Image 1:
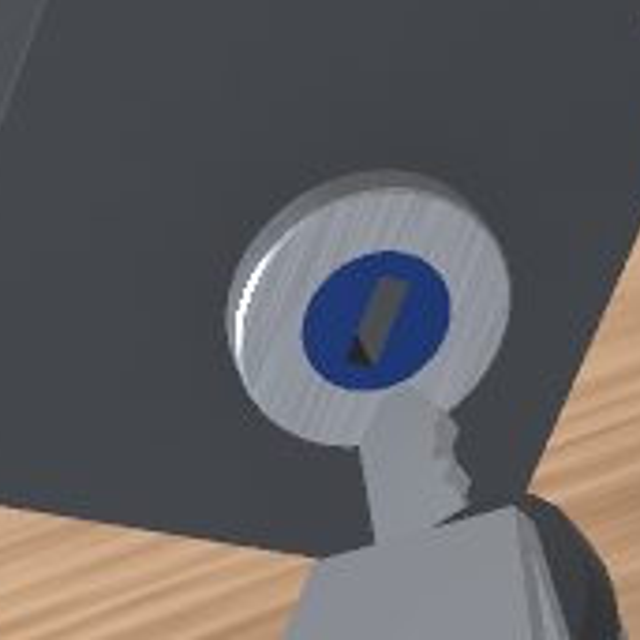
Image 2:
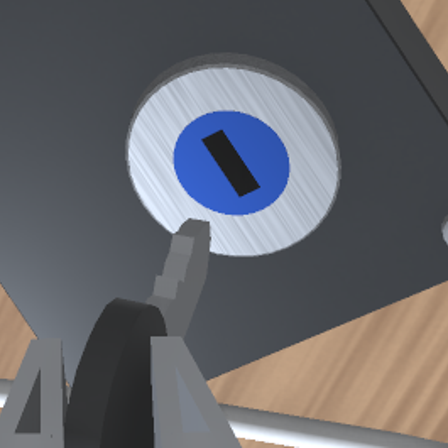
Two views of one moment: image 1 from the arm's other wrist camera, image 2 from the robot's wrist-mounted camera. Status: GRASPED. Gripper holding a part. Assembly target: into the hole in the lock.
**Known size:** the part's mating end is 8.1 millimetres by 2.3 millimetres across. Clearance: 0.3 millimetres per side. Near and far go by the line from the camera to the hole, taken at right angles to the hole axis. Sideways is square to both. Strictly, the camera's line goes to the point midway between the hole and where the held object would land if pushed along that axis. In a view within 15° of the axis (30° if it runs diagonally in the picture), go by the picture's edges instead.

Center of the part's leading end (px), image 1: [402, 401]
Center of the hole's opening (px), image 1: [377, 321]
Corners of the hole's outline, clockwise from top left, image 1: [380, 275], [409, 282], [374, 367], [344, 361]
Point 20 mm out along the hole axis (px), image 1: [457, 464]
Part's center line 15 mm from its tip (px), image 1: [427, 515]
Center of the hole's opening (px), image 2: [230, 163]
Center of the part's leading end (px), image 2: [200, 228]
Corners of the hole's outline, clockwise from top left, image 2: [200, 139], [222, 128], [260, 187], [239, 197]
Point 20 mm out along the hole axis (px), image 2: [224, 254]
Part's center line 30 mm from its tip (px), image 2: [120, 432]
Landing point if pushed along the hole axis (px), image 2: [206, 167]
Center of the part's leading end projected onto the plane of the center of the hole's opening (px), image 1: [351, 307]
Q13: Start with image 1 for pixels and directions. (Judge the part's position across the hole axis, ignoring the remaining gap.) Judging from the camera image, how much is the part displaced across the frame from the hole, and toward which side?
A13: 1 mm toward the left
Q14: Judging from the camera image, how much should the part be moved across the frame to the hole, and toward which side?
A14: 1 mm toward the right
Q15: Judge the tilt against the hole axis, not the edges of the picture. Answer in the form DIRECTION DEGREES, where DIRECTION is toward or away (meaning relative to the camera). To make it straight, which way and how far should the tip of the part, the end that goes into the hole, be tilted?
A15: toward 9
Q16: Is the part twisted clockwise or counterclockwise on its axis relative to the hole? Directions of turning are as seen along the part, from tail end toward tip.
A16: Clockwise
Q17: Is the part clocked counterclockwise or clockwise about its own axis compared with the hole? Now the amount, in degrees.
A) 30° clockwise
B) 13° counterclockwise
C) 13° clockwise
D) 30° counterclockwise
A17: A
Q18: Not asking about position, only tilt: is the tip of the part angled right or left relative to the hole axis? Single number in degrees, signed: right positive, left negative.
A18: +9
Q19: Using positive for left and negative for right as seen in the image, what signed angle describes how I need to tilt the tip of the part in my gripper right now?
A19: 9°
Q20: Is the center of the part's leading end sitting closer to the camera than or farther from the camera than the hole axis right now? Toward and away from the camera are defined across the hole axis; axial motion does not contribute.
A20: Closer
